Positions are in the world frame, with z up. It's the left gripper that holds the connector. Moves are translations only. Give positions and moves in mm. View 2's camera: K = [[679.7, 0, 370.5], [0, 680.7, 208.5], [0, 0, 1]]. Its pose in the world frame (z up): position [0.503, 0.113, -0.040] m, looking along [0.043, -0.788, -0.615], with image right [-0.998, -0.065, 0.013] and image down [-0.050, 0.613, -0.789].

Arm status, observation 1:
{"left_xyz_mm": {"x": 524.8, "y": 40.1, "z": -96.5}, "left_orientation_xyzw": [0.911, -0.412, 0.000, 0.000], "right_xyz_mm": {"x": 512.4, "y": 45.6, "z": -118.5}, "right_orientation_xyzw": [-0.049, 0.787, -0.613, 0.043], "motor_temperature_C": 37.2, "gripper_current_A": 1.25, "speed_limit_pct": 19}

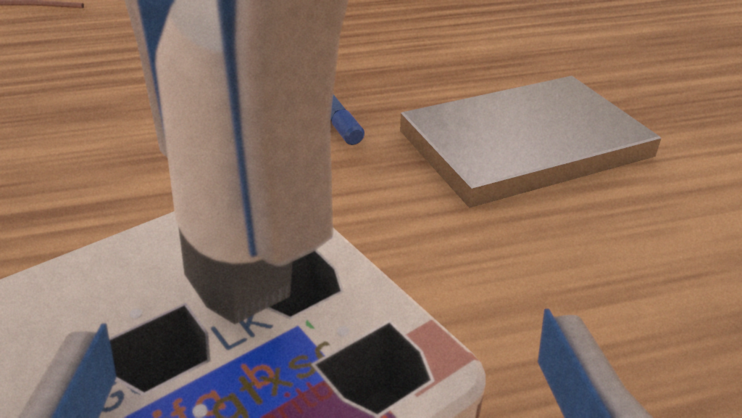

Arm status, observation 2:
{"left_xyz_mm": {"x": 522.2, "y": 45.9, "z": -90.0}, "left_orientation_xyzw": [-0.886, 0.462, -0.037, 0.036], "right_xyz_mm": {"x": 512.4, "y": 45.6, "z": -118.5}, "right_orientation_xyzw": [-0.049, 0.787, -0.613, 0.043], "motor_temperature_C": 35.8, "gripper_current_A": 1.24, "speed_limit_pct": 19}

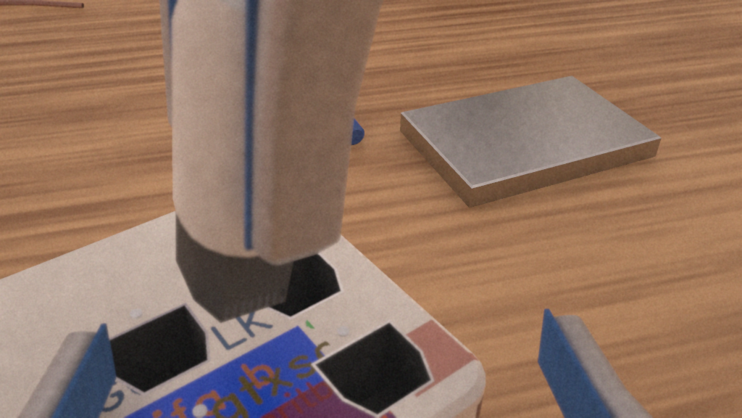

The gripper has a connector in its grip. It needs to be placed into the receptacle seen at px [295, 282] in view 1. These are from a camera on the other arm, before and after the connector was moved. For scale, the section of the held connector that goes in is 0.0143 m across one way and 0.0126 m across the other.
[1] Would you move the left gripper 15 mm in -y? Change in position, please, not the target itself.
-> {"x": 0.0, "y": -15.0, "z": 0.0}

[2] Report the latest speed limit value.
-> 19%
